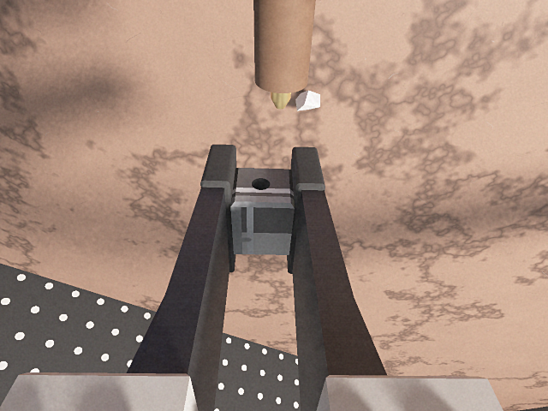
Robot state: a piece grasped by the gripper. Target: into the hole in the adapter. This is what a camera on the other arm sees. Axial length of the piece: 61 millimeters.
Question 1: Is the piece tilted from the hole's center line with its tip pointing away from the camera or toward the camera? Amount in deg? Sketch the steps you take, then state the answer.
If it were straight, the piece would be seen about 63° from end-on
It's seen about 61° from end-on
Its rear end leans 63 - 61 = 2° toward the camera, so its tip points away from the camera
Final answer: away, 2°
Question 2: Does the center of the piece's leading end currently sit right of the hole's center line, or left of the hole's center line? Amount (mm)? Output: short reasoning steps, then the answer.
Tip at (280, 107), hole at (260, 183)
Gap along the axis ≈ 18.0 mm
Pushed straight in, it lands at (275, 184)
Its miss has a component of 14.8 px right
Scale that way ≈ 4.67 px/mm
Offset = 14.8 / 4.67 = 3.2 mm
Final answer: right, 3.2 mm
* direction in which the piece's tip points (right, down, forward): [-0.02, 0.70, 0.71]
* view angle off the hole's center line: 50°
